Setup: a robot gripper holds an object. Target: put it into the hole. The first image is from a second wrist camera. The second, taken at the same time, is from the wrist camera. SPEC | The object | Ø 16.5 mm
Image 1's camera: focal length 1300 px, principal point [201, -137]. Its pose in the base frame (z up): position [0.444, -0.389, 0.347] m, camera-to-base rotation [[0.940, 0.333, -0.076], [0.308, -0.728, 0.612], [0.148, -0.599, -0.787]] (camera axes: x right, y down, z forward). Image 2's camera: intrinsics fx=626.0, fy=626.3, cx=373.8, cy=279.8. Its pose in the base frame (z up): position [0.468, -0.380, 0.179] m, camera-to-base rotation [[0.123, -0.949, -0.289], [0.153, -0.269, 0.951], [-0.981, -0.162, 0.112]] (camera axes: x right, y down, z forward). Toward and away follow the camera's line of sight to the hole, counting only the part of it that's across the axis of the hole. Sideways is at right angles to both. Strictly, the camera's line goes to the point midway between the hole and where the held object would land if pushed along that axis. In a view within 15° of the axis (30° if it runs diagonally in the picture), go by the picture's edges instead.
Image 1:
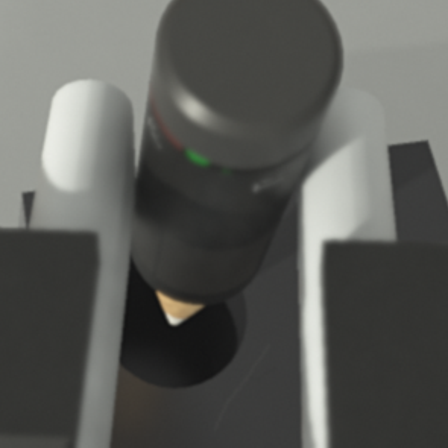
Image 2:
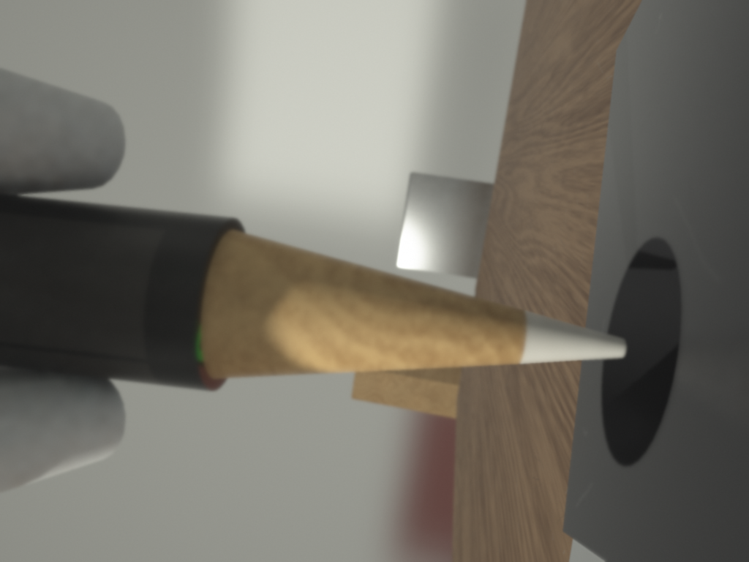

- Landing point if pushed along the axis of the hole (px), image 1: [173, 322]
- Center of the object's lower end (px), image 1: [174, 318]
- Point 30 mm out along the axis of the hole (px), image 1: [204, 233]
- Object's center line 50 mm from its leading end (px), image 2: [98, 289]
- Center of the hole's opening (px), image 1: [173, 310]
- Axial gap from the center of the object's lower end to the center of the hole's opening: 2 mm
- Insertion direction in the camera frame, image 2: [0.98, 0.16, -0.11]
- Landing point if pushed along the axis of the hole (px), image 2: [640, 351]
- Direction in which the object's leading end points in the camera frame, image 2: [0.99, 0.11, -0.05]

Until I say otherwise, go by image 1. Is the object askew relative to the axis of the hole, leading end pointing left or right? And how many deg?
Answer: Right, 1.9°

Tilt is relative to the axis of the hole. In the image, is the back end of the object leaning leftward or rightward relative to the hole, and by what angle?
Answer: Leftward, 1.9°
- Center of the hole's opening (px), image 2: [635, 349]
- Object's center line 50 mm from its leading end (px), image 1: [208, 198]

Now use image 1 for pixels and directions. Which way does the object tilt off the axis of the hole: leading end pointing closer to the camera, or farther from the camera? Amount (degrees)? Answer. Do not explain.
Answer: Farther, 4.2°

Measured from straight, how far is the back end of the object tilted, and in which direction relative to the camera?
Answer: 4.2°, toward the camera
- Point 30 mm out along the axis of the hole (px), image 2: [327, 297]
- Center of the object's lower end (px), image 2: [622, 348]
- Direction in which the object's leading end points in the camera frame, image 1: [-0.09, 0.56, 0.83]
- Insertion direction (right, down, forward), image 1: [-0.15, 0.60, 0.79]

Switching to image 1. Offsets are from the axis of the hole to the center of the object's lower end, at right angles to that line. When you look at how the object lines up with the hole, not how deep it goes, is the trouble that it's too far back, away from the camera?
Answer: No

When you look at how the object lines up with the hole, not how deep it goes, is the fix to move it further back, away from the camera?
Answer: Yes

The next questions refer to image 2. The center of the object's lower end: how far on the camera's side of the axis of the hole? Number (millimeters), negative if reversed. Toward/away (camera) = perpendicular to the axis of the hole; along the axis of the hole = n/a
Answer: 2

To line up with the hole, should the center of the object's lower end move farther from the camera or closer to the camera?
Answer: Farther

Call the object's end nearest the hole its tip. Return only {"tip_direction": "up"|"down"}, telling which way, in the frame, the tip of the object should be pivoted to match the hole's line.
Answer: {"tip_direction": "down"}
